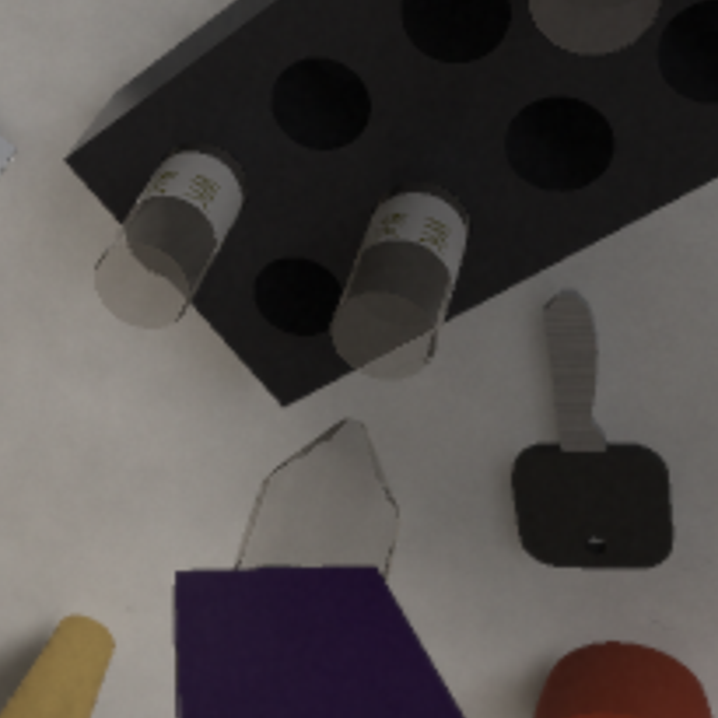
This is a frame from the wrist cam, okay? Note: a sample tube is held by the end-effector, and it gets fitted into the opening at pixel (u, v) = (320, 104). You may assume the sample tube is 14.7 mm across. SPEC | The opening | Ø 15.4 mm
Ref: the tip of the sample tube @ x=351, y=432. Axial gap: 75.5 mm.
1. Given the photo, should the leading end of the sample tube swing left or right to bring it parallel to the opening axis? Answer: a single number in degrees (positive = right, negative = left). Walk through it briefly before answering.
Leading end at x=351, y=432
10 mm back along its center line: x=333, y=492
If it were straight, that would be at x=332, y=490
The difference has a component of 2.6 px right
At about 9.84 px/mm, that's 2.6 / 9.84 = 0.3 mm
Its rear end leans asin(0.3 / 10) = 2° that way, so its leading end points left
Final answer: +2
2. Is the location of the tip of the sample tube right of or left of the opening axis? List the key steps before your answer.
Leading end at x=351, y=432, opening at x=320, y=104
Gap along the axis ≈ 75.5 mm
Pushed straight in, it lands at x=453, y=126
Its miss has a component of 131.2 px right
Scale that way ≈ 6.72 px/mm
Offset = 131.2 / 6.72 = 19.5 mm
Final answer: Right
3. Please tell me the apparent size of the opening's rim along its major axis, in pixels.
102 px
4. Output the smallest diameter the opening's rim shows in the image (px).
91 px
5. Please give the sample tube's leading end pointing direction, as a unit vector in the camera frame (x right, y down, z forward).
[0.31, -0.56, 0.77]
